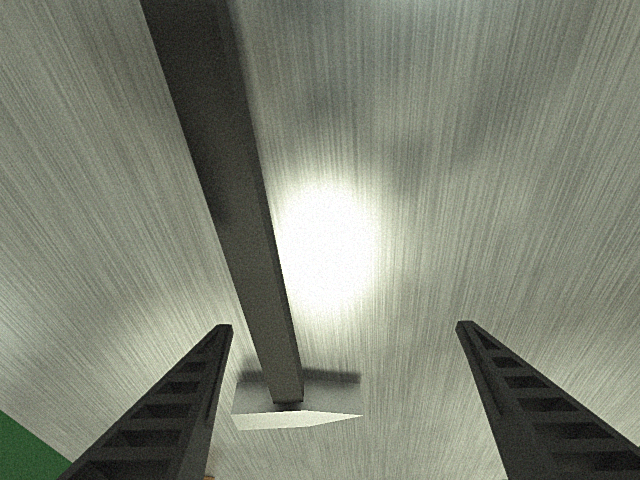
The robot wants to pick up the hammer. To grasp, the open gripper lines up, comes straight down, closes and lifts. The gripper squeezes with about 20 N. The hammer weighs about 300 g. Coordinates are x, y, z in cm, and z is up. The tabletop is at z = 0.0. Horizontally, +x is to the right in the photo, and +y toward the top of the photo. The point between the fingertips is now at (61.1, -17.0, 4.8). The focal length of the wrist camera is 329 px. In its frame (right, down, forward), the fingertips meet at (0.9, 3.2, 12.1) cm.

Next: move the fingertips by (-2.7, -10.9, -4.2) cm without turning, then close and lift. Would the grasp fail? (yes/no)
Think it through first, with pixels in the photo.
Open fingertips: (230, 383) and (353, 381)
Their height above the table: 0.6 cm
Way in: clear.
The fingers overlap it by 1.0 cm from their tips.
Width at the pads: 1.9 cm
Once gripped, the pads press on it about 5° from head-on.
Weight: about 300 g
Center of mass: (283, 389), 0.1 cm horizontally from the middle of where it's gripped
The pads can hold that.
Answer: no

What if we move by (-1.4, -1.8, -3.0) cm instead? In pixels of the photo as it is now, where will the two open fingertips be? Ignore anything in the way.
(221, 301) and (395, 299)

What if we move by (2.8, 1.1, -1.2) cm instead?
(309, 283) and (526, 280)

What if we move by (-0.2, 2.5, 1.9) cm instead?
(198, 326) and (497, 322)

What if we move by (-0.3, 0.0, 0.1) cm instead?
(223, 329) and (447, 326)

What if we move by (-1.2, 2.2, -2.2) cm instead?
(203, 244) and (418, 242)
